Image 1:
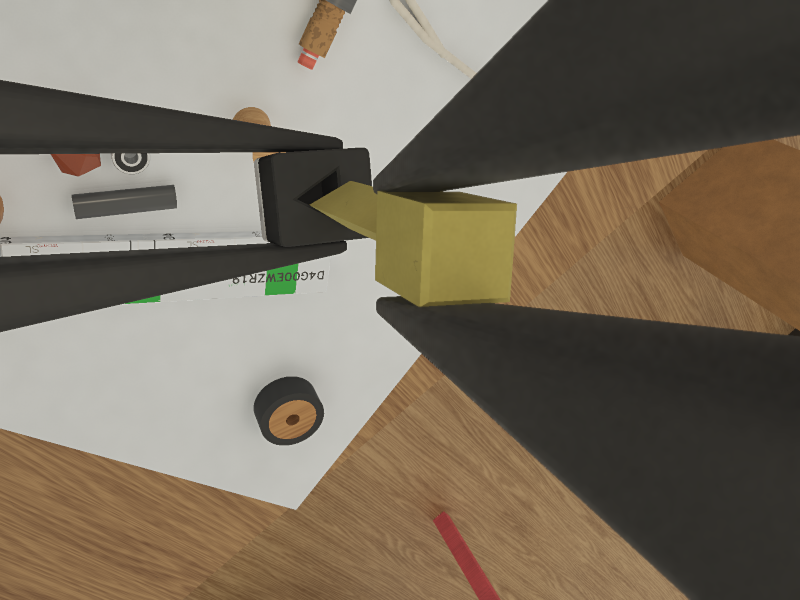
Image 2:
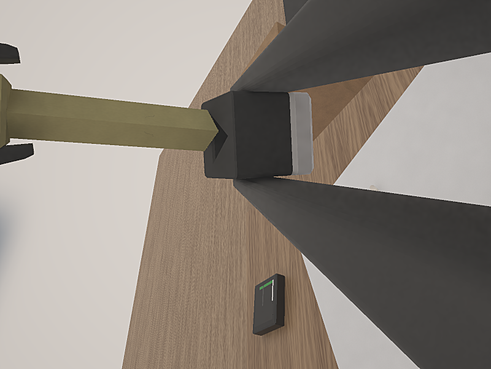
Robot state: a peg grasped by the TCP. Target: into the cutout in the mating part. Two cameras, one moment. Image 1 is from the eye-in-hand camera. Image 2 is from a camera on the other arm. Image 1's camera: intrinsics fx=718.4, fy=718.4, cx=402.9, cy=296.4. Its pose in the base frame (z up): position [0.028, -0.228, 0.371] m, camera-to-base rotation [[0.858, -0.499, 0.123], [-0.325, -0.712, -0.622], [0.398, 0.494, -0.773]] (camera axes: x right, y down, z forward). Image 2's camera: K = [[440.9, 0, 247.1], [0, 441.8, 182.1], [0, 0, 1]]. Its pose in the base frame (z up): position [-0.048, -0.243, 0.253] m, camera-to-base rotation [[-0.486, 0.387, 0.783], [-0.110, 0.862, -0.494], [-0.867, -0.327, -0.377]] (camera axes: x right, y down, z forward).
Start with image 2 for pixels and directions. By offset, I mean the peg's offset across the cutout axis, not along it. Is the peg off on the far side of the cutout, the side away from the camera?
Yes
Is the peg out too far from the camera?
Yes
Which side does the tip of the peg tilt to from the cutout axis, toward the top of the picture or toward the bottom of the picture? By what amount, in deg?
Down, 6°
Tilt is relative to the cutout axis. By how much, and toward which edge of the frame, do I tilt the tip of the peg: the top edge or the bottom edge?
6° toward the top edge
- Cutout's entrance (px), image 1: (325, 196)
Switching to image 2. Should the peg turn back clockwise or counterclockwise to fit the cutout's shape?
counterclockwise
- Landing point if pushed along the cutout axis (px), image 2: (213, 130)
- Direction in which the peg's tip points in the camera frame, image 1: [-0.37, -0.22, 0.90]
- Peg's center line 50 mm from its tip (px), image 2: (4, 112)
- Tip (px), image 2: (211, 130)
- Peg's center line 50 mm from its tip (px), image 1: (417, 235)
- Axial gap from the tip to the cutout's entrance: 0.7 mm
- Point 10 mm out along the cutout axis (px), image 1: (337, 196)
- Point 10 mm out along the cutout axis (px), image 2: (180, 138)
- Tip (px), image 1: (336, 204)
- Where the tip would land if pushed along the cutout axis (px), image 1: (335, 204)
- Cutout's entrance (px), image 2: (216, 138)
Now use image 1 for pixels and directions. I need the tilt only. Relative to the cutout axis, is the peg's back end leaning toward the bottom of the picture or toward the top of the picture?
Down
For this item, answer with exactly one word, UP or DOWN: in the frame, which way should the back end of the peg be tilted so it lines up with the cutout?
UP
